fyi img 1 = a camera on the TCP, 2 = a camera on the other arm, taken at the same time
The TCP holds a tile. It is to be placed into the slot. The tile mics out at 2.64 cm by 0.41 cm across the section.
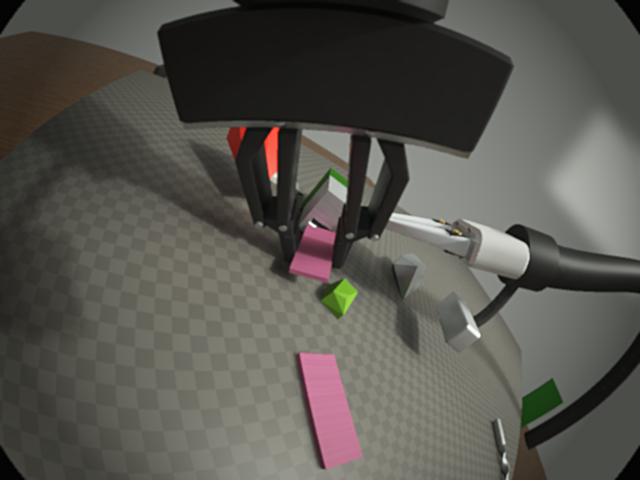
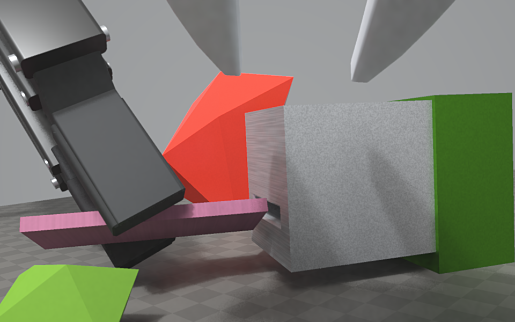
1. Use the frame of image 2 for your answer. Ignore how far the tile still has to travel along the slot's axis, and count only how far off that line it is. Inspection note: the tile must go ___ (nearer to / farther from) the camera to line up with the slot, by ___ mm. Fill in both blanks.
Nearer to, 2 mm
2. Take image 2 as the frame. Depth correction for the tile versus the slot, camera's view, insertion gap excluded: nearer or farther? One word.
nearer
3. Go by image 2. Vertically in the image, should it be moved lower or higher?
Higher
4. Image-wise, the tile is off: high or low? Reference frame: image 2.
Low
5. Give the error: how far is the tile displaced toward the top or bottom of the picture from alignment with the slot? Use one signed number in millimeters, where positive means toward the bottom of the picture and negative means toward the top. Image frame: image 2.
+1 mm
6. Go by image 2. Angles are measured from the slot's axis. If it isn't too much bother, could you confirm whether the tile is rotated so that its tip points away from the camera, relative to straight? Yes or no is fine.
No
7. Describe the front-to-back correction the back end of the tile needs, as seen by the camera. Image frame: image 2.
Leaning toward the camera
